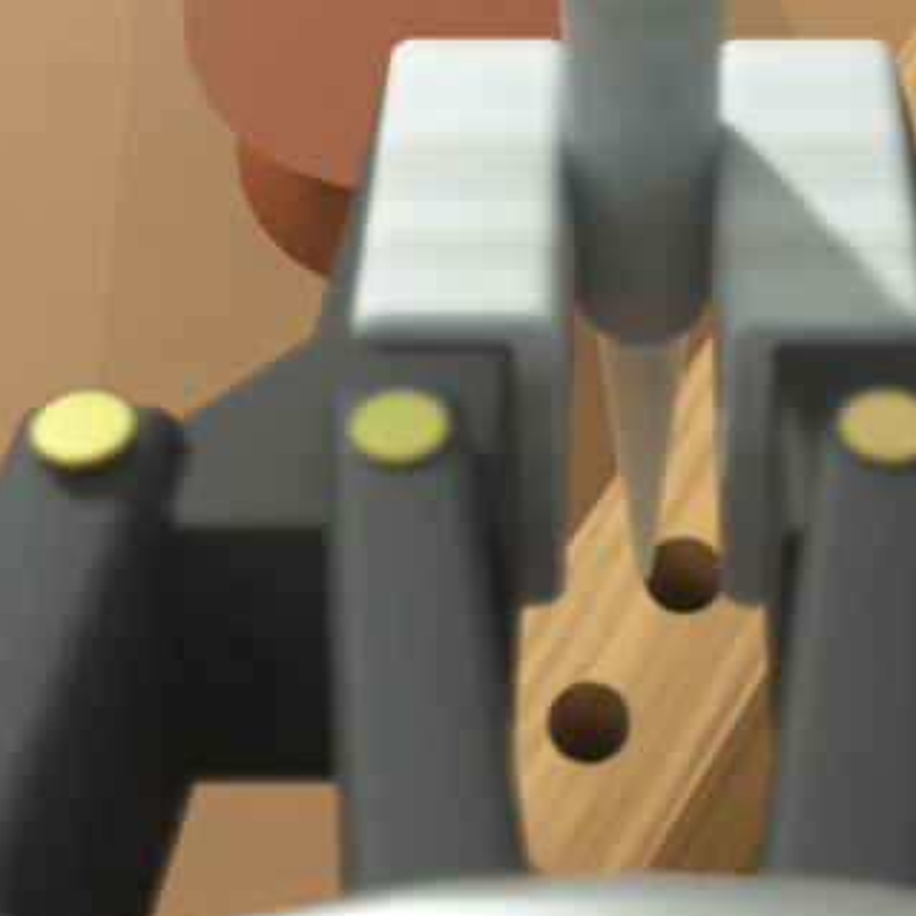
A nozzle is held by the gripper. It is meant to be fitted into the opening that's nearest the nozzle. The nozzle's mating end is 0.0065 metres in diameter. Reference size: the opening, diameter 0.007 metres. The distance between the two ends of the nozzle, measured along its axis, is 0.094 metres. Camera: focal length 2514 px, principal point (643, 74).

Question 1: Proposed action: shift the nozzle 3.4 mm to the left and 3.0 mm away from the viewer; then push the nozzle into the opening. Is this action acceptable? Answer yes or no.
No. That move goes the wrong way. Move the nozzle 3.4 mm to the right and 3.0 mm away from the viewer. Then guide it straight in.
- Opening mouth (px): (683, 575)
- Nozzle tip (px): (643, 571)
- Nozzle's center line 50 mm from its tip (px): (643, 291)
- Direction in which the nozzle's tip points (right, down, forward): [0.00, 0.53, 0.85]
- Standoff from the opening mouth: 8.1 mm
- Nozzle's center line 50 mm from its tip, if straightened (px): (653, 294)
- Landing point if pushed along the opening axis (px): (641, 606)
